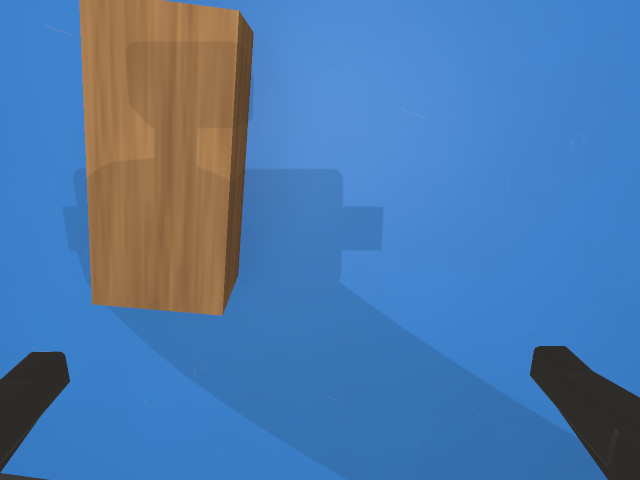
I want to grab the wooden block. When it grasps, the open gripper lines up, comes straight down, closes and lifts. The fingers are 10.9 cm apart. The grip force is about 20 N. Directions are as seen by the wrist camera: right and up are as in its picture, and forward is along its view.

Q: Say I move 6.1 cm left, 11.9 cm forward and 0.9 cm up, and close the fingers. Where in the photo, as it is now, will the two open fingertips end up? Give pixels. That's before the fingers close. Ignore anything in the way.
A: [85, 279] and [300, 278]

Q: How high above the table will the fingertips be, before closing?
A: 1.4 cm

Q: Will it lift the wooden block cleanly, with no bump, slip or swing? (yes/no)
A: yes

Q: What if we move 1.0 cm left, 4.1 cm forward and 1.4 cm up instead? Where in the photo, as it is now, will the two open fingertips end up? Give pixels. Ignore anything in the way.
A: [110, 287] and [440, 285]
